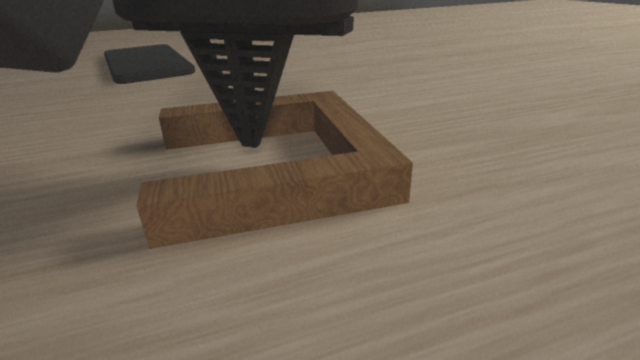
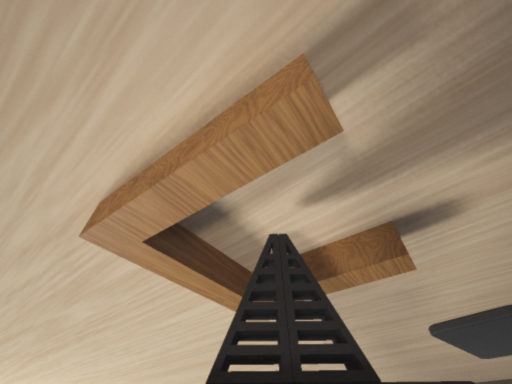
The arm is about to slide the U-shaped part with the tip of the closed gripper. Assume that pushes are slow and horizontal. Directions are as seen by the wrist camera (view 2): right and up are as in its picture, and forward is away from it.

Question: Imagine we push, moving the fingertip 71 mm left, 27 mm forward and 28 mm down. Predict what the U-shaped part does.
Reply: It slides along with almost no turn.

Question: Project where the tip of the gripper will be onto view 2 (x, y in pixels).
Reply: (151, 277)

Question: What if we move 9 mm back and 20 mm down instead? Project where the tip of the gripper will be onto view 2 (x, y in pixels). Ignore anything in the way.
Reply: (279, 286)
